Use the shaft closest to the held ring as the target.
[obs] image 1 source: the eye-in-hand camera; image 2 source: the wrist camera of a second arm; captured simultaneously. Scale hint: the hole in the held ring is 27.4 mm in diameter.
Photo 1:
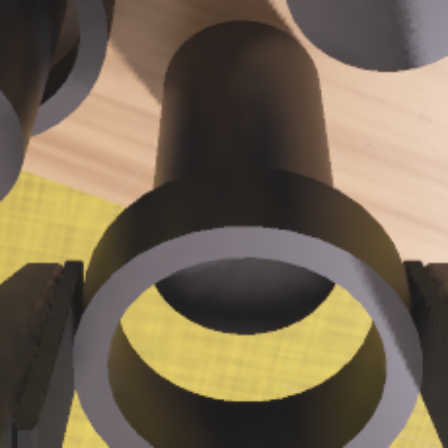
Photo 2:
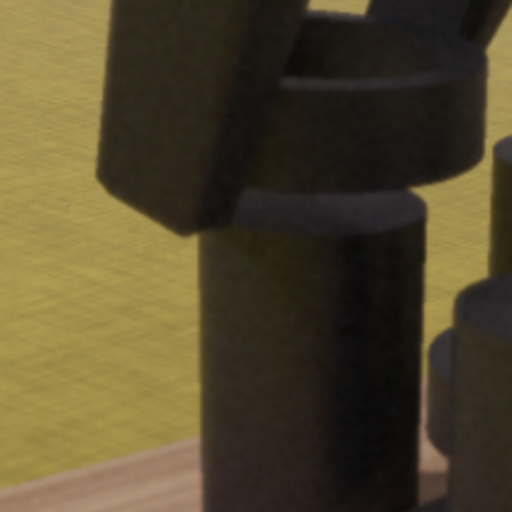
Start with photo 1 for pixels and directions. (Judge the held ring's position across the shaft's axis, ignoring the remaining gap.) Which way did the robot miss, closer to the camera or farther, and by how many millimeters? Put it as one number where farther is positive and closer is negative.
+1.1 mm
